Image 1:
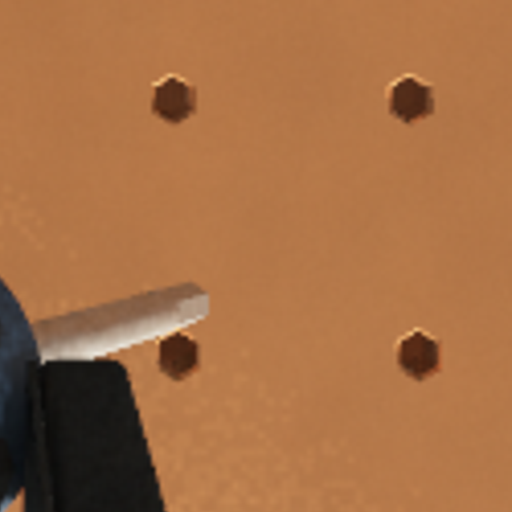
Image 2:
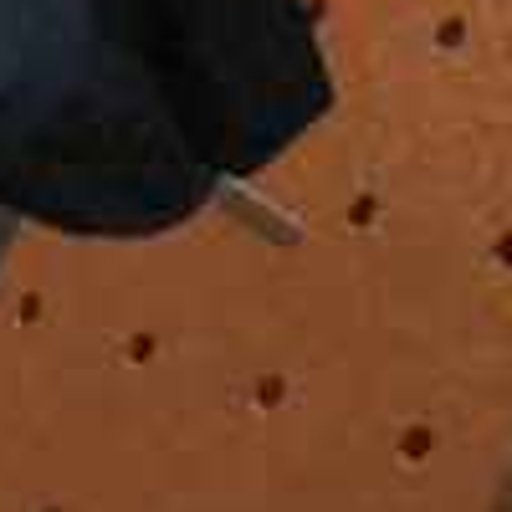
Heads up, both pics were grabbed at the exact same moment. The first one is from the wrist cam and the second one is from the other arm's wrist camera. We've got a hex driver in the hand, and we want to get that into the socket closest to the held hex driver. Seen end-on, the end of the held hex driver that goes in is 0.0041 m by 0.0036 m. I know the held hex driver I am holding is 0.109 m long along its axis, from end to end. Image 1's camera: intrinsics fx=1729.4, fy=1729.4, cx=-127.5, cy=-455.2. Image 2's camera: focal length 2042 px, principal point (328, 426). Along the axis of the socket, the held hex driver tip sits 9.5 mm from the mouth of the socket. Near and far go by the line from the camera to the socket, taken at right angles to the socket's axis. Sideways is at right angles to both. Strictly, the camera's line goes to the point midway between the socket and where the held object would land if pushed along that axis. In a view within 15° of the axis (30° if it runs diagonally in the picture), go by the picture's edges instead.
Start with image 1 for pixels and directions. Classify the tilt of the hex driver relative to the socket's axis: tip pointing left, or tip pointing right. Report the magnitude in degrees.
right, 20 deg
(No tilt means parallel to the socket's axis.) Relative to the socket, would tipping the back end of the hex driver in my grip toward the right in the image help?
Yes
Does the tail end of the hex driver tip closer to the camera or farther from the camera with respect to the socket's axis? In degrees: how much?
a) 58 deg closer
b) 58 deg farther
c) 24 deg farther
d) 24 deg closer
d
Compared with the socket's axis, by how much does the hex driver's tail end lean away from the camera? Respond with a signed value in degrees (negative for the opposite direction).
-24
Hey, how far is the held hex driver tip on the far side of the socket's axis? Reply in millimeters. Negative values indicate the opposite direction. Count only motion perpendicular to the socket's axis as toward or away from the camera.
-7.6
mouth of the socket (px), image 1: (178, 355)
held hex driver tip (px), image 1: (192, 301)
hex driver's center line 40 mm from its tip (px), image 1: (42, 346)
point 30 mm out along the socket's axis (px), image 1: (234, 467)
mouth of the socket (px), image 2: (359, 211)
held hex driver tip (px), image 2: (289, 235)
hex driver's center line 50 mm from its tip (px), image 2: (173, 161)
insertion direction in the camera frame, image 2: [0.57, 0.39, 0.73]
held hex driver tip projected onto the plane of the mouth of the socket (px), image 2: (331, 267)
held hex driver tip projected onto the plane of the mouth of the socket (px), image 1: (177, 274)
